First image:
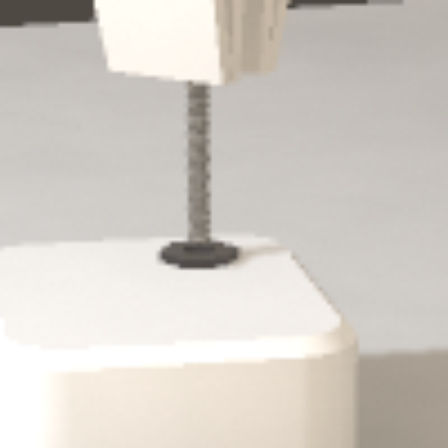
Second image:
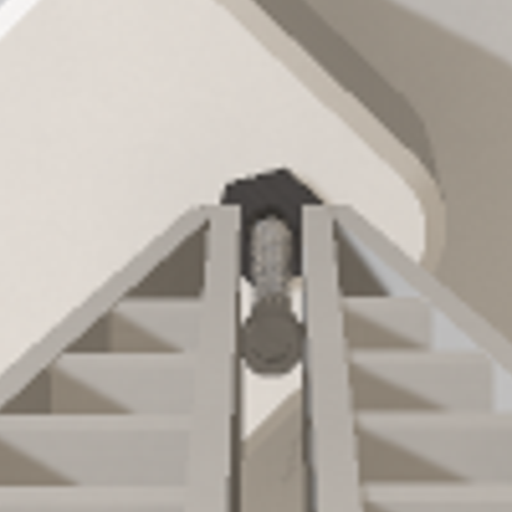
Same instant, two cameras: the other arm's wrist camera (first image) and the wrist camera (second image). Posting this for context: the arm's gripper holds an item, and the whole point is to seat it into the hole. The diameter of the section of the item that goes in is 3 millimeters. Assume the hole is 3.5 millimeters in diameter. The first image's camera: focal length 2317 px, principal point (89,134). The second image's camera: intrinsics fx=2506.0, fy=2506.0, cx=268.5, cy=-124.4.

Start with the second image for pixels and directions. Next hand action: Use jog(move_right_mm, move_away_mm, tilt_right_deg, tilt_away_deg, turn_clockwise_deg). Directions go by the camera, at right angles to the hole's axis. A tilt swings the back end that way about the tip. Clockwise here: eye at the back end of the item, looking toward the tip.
jog(0.0, 0.1, 0, 0, 0)
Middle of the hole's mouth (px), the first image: (199,249)
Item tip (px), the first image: (198,239)
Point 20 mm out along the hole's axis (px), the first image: (198,93)
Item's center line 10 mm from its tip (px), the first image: (198,161)
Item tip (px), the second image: (270,234)
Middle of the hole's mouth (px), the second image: (270,230)
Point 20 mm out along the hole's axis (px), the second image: (270,315)
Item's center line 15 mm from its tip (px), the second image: (271,297)
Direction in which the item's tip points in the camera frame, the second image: [0.00, -0.18, 0.98]
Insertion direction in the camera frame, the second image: [0.00, -0.18, 0.98]
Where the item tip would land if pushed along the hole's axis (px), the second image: (270,229)
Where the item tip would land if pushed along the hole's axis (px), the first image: (198,249)
